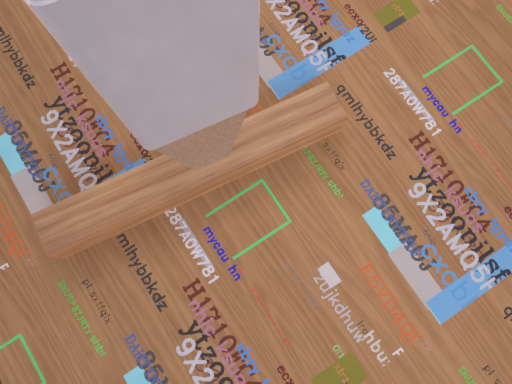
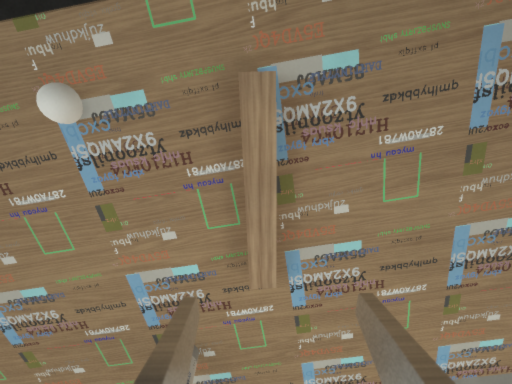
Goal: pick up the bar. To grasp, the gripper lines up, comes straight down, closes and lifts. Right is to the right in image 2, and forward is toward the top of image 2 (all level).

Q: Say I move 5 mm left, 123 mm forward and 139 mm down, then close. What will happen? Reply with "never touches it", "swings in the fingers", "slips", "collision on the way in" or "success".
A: success

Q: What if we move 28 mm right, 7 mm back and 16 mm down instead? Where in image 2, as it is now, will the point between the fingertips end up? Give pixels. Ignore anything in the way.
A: [324, 292]

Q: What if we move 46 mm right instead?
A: [368, 304]

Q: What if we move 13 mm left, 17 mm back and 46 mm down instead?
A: [252, 271]

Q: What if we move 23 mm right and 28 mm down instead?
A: [310, 268]
